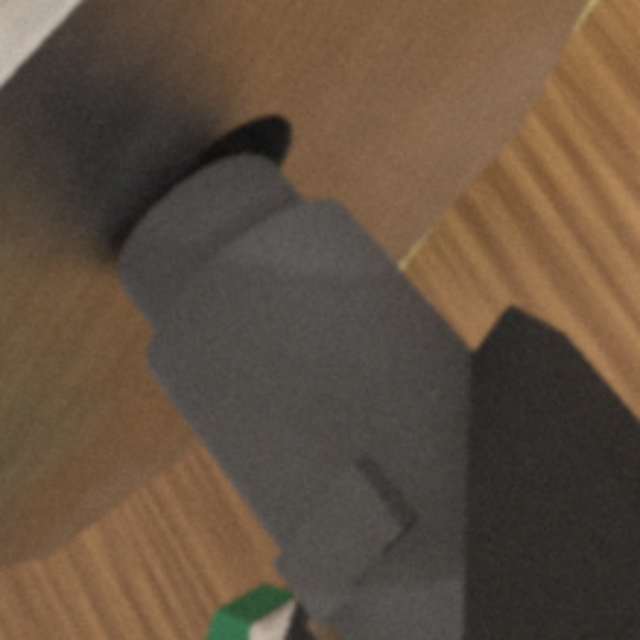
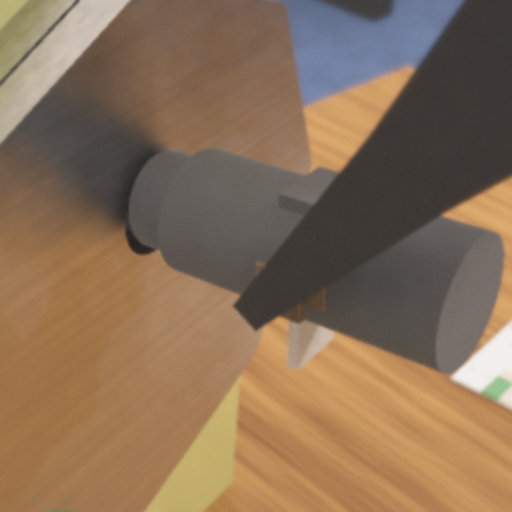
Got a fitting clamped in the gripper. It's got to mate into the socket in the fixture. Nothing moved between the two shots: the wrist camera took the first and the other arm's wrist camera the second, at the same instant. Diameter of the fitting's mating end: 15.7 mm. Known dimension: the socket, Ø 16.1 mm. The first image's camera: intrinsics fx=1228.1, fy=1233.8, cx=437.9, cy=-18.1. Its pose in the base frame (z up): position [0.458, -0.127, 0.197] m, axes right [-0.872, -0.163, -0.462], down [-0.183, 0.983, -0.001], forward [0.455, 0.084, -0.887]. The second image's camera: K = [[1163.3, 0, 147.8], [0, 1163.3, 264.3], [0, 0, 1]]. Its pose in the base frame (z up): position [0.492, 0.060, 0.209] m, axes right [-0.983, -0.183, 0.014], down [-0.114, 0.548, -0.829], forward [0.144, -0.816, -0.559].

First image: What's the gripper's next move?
Swing the fitting's rear end 3 degrees to the right and 3 degrees away from the viewer, pivoting on its leading end. Shift the fitting 2.9 mm to the right and 1.6 mm away from the viewer. Then slide it straight in.
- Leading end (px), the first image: (196, 221)
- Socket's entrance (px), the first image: (217, 191)
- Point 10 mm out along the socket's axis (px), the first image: (294, 272)
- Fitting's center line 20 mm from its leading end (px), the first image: (346, 406)
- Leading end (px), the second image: (158, 196)
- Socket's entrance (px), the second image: (157, 205)
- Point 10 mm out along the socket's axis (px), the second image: (208, 226)
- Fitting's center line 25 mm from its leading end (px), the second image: (292, 242)
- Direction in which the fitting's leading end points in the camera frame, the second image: [-0.78, -0.30, 0.55]
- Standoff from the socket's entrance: 1.3 mm
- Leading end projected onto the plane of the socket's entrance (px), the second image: (152, 194)
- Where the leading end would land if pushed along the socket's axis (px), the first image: (186, 210)
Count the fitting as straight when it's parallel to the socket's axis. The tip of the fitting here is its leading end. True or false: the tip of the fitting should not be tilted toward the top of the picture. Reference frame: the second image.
False
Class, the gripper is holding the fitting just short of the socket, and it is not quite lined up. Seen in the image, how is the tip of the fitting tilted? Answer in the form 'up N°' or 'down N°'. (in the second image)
down 2°
